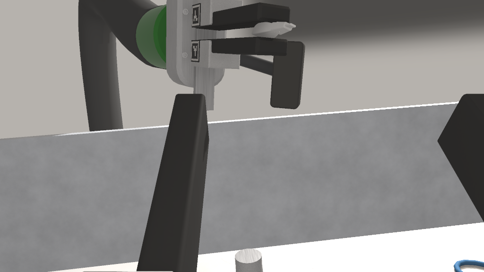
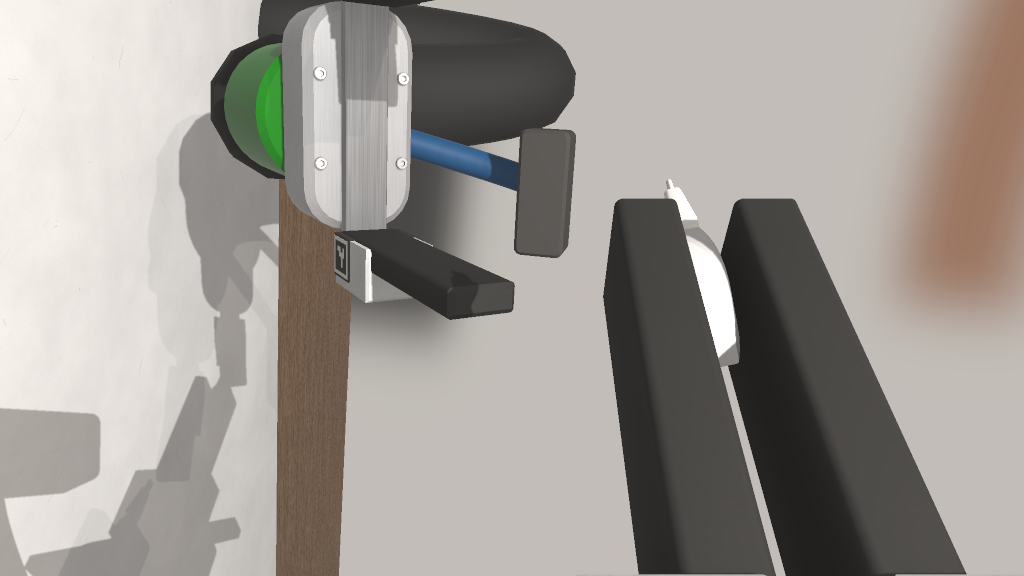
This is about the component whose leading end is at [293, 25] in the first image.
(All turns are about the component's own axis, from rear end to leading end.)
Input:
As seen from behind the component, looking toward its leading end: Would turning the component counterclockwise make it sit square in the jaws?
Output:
No
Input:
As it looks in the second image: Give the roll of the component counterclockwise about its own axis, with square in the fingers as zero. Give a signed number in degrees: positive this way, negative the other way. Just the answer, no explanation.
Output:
+18
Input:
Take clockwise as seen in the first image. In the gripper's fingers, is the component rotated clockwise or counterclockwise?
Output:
Clockwise
